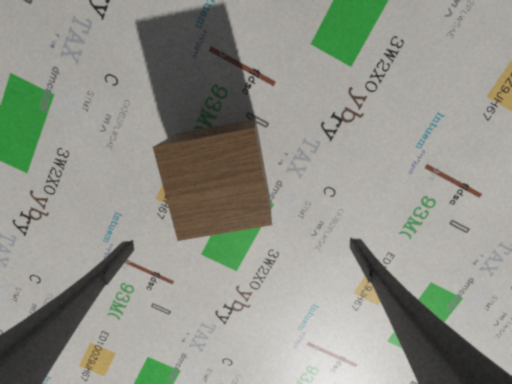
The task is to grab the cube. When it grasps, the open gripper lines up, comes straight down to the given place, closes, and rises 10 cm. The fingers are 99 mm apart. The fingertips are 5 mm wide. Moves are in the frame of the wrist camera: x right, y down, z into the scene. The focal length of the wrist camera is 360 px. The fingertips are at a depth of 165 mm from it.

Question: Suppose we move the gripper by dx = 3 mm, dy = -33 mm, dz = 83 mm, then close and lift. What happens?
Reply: A finger hits the cube on the way in.

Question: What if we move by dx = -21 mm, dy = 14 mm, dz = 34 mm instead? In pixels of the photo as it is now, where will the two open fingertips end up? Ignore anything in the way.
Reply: (116, 261) and (294, 259)
